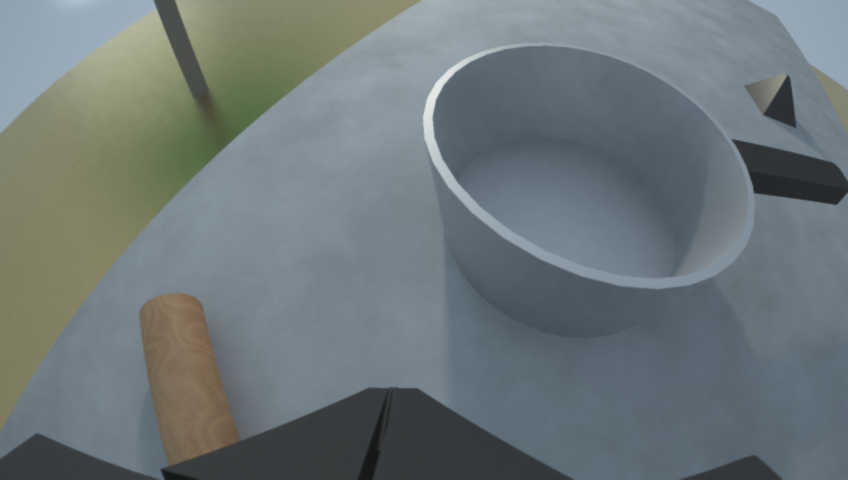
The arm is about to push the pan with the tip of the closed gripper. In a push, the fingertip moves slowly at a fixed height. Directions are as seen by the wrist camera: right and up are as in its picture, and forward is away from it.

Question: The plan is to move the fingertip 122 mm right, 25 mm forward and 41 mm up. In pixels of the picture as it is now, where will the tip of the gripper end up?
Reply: (714, 250)

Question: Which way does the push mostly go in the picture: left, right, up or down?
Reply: right

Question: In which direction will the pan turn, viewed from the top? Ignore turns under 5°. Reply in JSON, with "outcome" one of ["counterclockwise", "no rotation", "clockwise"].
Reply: {"outcome": "counterclockwise"}
